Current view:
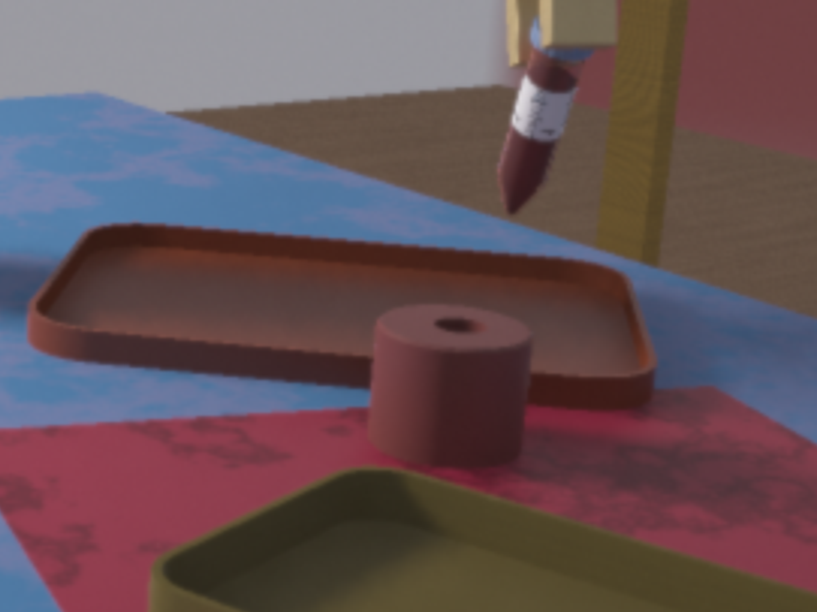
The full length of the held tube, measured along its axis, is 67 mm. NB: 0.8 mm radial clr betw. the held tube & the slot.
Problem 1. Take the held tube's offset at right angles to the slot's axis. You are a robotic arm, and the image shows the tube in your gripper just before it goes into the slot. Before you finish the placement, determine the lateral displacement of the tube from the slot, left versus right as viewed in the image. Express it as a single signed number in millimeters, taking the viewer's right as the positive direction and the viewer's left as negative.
+11.9 mm

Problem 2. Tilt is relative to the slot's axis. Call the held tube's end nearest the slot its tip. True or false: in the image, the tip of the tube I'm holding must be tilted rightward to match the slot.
True

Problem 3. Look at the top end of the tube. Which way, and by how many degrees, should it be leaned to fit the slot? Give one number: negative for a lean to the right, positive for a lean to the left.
+9°

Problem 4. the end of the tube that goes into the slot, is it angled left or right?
left

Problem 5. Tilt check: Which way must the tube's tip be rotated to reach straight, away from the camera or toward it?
The tip must be rotated 23° toward the camera.

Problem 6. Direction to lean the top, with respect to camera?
Away from the camera.

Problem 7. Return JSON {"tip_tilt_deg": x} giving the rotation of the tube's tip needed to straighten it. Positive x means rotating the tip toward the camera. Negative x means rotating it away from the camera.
{"tip_tilt_deg": 23}
